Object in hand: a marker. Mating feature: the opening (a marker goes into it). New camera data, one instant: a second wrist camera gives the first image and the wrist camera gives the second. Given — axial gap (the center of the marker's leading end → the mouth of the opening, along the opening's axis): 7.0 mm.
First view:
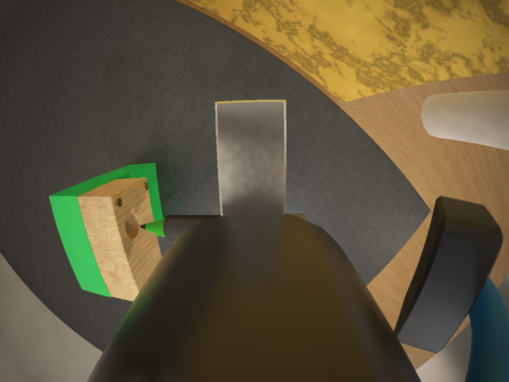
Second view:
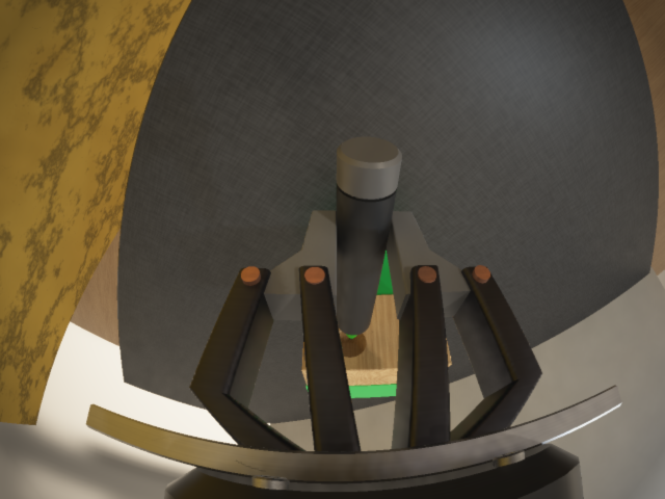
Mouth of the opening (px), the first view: (132, 225)
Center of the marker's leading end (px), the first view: (140, 226)
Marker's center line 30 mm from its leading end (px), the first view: (181, 228)
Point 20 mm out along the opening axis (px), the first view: (158, 226)
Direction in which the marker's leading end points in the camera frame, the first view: [-1.00, 0.02, 0.01]
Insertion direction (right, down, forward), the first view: [-1.00, 0.02, 0.01]
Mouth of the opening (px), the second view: (349, 342)
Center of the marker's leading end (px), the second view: (351, 338)
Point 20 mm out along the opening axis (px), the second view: (351, 325)
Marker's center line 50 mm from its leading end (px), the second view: (357, 282)
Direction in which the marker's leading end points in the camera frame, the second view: [0.00, 0.68, 0.73]
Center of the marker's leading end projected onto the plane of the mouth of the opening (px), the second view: (350, 343)
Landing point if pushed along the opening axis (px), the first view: (132, 226)
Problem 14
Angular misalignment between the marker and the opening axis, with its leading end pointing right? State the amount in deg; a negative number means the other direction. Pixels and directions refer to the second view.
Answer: 0
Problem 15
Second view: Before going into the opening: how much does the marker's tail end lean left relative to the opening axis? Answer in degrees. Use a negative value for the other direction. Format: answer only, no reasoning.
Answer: 0
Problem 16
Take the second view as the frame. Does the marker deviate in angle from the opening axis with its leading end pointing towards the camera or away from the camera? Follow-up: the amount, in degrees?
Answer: 0 degrees
